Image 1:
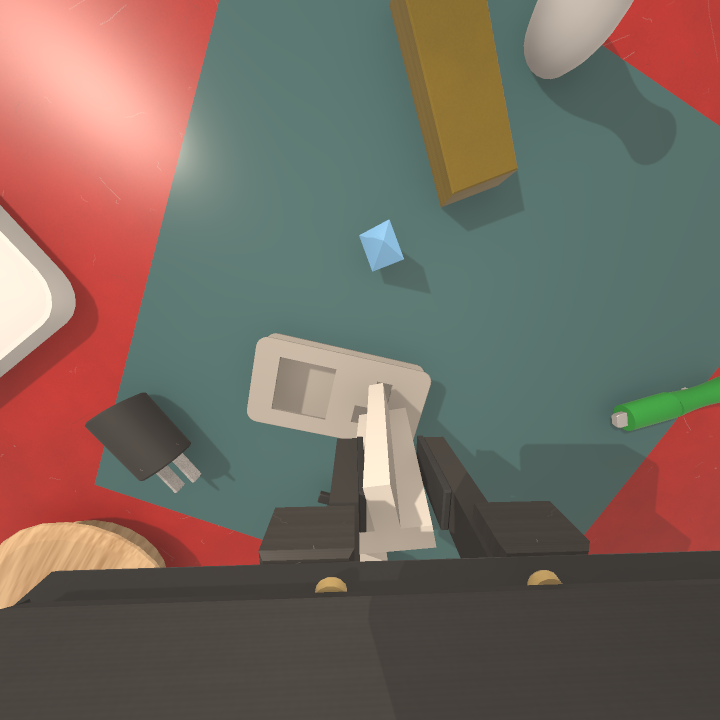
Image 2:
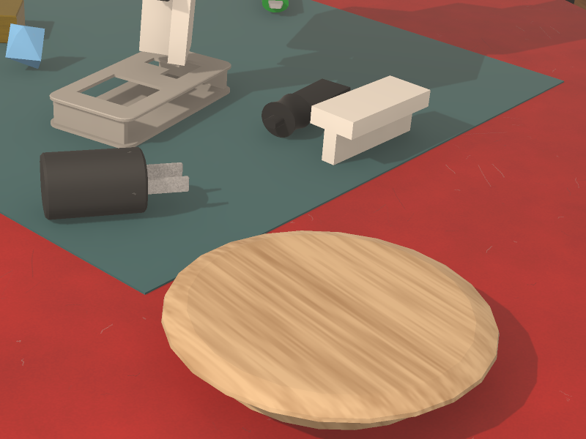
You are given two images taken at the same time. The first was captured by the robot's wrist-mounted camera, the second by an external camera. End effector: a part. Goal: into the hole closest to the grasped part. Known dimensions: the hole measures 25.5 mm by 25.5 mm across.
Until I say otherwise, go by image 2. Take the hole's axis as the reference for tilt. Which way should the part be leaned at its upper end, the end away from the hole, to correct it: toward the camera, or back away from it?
Back away from it

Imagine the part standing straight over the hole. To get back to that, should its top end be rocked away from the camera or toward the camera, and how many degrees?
Away from the camera, 6 degrees.

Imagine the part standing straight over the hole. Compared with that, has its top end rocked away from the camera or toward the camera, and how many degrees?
Toward the camera, 6 degrees.

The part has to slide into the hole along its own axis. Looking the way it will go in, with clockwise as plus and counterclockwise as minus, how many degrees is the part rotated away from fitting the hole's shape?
-26°

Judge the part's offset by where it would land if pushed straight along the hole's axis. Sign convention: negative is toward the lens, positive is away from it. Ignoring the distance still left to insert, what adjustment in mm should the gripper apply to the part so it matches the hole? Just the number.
-1.2

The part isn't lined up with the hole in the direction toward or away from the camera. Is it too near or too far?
Too far

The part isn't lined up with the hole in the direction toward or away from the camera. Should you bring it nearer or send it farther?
Nearer

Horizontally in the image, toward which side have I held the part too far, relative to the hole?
The left.

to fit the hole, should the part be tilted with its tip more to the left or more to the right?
right

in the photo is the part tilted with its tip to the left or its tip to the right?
left
